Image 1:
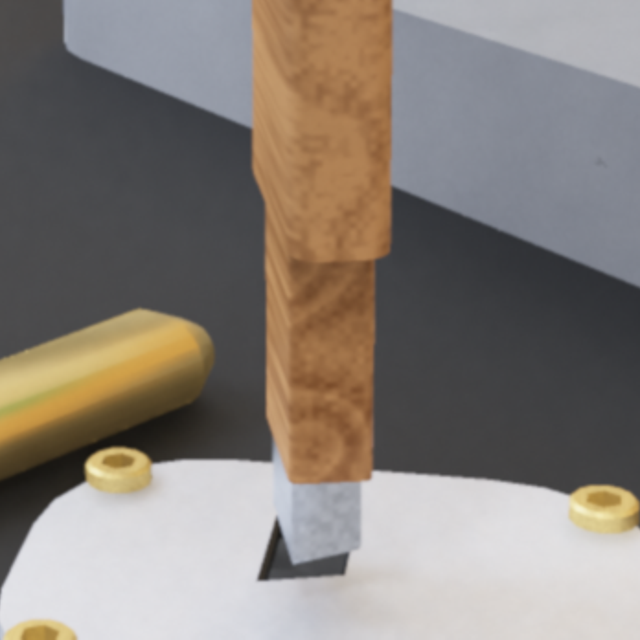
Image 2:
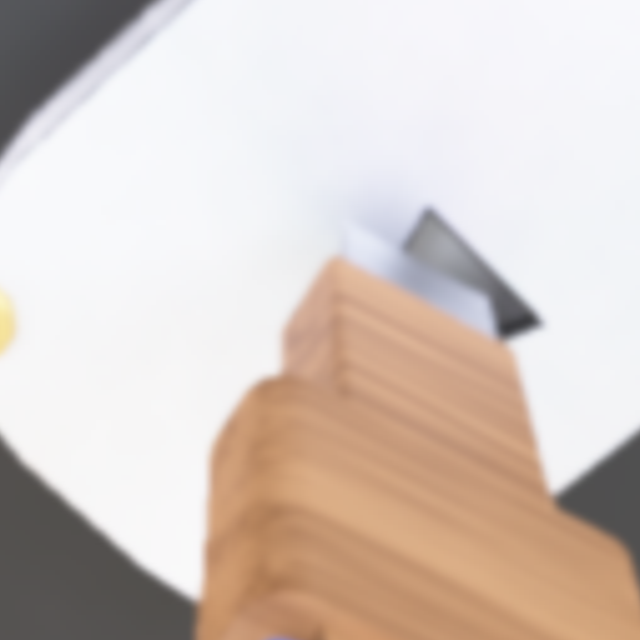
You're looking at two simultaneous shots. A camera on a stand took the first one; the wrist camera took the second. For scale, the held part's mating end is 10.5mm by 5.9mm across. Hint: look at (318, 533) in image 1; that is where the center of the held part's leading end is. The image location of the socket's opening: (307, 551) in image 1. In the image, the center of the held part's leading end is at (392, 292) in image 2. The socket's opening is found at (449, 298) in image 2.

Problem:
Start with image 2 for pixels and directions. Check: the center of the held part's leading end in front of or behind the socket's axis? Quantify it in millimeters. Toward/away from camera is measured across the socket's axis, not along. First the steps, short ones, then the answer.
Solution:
Image 2: tip at (392, 292), socket at (449, 298)
Image 1: tip at (318, 533), socket at (307, 551)
Let g be the gap along the axis, d the offset away from image 2's camera, and s the offset to the right in image 2
s ≈ -3.6 mm
In image 2 it looks -1.0 mm out along the axis: 0.42 g + 0.91 d + 0.03 s = -1.0
In image 1 it looks 1.5 mm out along the axis: 0.88 g + 0.35 d + 0.31 s = 1.5
Solving: g = 4.1 mm, d = -2.9 mm
Final answer: 2.9 mm in front

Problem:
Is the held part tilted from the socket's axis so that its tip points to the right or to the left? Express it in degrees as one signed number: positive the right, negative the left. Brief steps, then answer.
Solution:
Tip at (392, 292)
30 mm back along its center line: (423, 533)
If it were straight, that would be at (423, 533)
The difference has a component of 0.0 px to the left
At about 19.76 px/mm, that's 0.0 / 19.76 = 0.0 mm
Its back end leans asin(0.0 / 30) = 0° that way
Final answer: 0

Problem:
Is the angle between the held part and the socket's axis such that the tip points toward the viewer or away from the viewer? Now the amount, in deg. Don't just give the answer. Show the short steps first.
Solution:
Tip at (392, 292)
30 mm back along its center line: (423, 533)
If it were straight, that would be at (423, 533)
The difference has a component of 0.0 px away from the viewer
At about 16.96 px/mm, that's 0.0 / 16.96 = 0.0 mm
Its back end leans asin(0.0 / 30) = 0° that way
Final answer: 0°

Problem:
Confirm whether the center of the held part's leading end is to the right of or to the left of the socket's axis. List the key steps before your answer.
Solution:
Tip at (392, 292), socket at (449, 298)
Gap along the axis ≈ 4.0 mm
Pushed straight in, it lands at (389, 267)
Its miss has a component of 54.7 px to the left
Scale that way ≈ 15.29 px/mm
Offset = 54.7 / 15.29 = 3.6 mm
Final answer: Left

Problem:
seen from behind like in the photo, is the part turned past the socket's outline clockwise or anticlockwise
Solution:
anticlockwise

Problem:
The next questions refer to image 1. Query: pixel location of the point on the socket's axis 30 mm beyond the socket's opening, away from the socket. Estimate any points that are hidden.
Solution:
(308, 215)

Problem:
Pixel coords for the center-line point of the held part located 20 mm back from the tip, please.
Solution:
(318, 306)

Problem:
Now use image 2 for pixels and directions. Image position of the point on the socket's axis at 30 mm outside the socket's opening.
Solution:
(493, 530)

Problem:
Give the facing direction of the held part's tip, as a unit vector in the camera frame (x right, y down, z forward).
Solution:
[0.03, -0.39, 0.92]

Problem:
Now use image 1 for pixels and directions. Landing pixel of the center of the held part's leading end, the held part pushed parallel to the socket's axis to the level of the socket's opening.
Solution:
(318, 577)
